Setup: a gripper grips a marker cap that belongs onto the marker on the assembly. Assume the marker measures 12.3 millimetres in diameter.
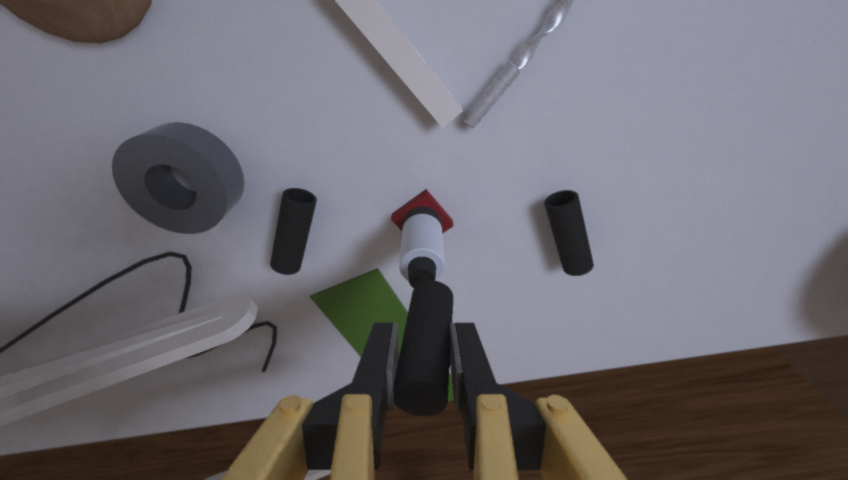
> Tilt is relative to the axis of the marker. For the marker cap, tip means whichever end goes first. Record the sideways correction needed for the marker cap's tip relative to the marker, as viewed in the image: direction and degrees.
Left, 6°

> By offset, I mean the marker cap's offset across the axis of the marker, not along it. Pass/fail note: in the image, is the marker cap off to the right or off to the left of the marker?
Off to the right

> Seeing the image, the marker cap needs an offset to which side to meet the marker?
The left

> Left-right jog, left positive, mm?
4.2 mm

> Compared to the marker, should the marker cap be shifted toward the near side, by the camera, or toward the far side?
Toward the near side, 0.9 mm.

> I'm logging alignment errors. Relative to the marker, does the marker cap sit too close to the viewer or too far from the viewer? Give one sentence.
It sits too far from the viewer.
